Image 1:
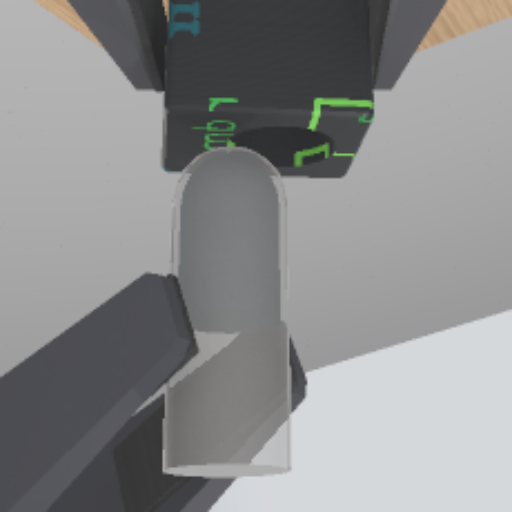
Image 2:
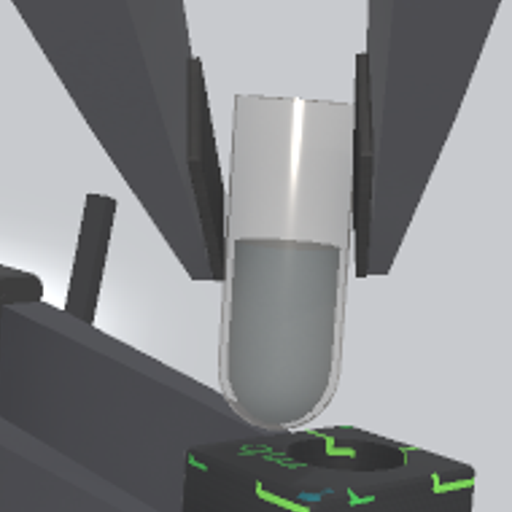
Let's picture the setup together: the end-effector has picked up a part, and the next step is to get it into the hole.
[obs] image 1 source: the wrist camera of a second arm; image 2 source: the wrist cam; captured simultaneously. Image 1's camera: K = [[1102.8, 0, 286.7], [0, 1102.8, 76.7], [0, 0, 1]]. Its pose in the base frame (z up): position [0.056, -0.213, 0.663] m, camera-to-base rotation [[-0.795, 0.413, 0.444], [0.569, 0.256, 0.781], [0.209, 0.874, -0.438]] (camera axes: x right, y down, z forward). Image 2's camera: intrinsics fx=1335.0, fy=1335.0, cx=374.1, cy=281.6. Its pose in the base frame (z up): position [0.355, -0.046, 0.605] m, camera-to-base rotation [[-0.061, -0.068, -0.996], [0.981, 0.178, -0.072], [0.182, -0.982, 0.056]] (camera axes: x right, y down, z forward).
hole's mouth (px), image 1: (280, 147)
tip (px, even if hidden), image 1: (230, 151)
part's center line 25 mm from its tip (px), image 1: (229, 300)
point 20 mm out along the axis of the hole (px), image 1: (280, 259)
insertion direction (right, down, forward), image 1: [0.00, -0.91, 0.42]
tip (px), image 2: (275, 427)
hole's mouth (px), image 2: (347, 454)
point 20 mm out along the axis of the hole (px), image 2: (356, 327)
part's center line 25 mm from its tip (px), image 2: (286, 266)
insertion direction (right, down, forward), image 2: [-0.08, 0.99, 0.12]
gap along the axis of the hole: 3.6 mm
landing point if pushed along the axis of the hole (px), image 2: (273, 450)
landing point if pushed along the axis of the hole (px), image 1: (231, 130)
